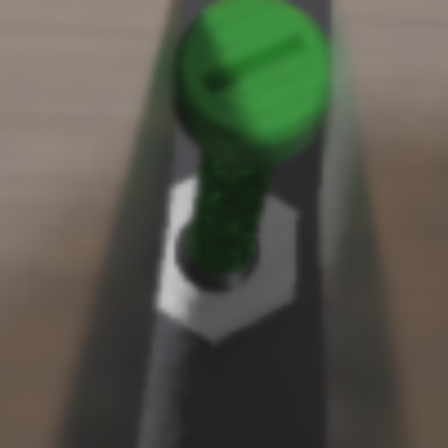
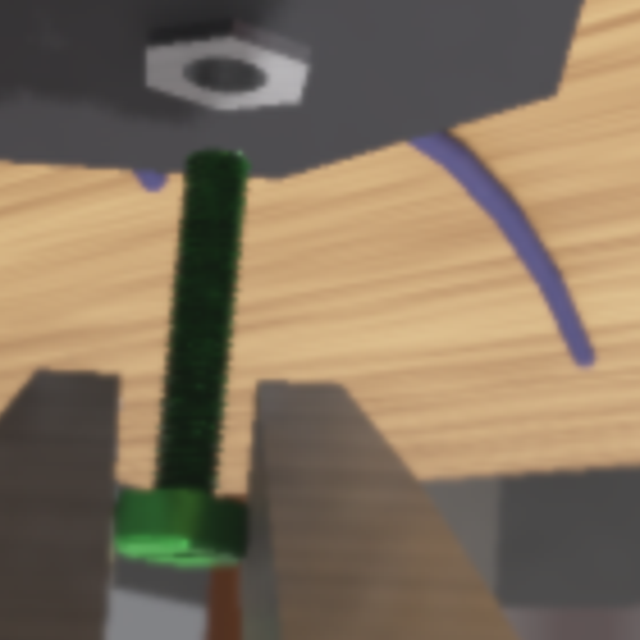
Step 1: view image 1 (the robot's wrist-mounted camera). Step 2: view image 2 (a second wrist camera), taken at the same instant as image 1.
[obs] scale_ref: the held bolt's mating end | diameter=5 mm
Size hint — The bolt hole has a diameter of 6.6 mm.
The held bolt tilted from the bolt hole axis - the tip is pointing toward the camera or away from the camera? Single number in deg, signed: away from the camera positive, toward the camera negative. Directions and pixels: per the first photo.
0
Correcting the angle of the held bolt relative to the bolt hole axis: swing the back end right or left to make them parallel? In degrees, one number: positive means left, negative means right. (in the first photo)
0
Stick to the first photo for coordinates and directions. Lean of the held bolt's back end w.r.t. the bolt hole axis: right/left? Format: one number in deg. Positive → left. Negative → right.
0
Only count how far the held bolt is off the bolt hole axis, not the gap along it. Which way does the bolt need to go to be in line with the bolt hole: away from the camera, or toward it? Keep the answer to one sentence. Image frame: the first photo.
It needs to go away from the camera.
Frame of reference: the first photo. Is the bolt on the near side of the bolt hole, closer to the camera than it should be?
Yes
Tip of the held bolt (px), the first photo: [221, 243]
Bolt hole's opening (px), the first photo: [217, 250]
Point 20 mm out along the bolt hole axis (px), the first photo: [236, 145]
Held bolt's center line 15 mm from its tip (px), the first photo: [237, 160]
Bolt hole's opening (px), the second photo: [225, 75]
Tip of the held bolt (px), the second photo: [218, 160]
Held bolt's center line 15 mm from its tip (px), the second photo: [198, 357]
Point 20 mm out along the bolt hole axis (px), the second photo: [199, 328]
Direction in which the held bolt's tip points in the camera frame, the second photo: [0.10, -0.96, 0.27]
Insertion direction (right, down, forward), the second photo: [0.10, -0.96, 0.27]
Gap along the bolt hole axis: 7.8 mm
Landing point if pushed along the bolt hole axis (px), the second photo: [228, 63]
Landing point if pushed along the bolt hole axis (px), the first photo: [214, 280]
